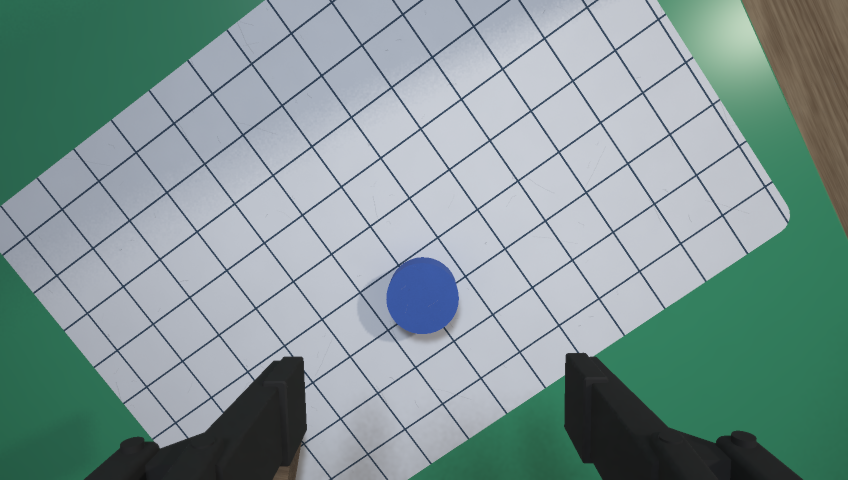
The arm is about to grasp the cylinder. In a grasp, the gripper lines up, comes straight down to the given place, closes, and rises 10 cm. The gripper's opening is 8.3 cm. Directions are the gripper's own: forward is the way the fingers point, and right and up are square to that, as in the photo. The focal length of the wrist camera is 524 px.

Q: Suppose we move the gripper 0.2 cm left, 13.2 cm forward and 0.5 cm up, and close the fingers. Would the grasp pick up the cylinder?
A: Yes.

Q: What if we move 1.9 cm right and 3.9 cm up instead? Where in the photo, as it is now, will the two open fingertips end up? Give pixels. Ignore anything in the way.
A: (361, 274) and (628, 270)

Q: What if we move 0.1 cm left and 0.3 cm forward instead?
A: (304, 390) and (558, 388)

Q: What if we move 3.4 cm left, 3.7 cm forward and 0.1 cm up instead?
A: (241, 353) and (452, 351)

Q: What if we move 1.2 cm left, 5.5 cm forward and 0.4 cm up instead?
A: (308, 331) and (503, 329)

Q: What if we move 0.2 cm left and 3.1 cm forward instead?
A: (321, 359) and (539, 357)

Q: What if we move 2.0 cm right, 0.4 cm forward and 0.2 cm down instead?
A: (369, 393) and (621, 390)

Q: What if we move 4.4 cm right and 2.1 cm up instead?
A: (442, 327) and (708, 324)
